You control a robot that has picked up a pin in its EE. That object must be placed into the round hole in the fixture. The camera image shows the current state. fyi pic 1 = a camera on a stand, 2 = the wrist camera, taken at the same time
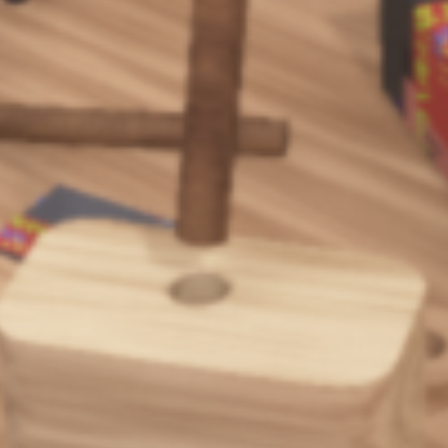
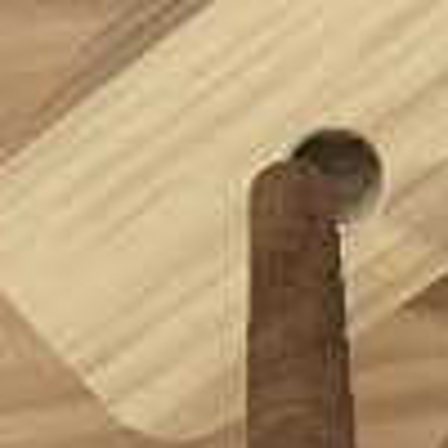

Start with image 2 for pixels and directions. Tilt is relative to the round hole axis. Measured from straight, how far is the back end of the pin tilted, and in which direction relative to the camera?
11°, away from the camera

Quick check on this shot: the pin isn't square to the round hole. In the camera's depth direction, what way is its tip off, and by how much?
Toward the camera, 11°

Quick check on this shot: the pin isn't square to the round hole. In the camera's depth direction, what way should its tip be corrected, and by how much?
Away from the camera, 11°

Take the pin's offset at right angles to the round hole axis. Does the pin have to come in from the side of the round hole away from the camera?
No

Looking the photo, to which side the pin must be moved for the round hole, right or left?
Right

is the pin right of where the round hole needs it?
no

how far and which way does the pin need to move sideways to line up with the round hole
3.7 mm right

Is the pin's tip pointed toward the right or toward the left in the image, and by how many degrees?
Toward the left, 4°

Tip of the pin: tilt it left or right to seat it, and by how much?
Right by 4°
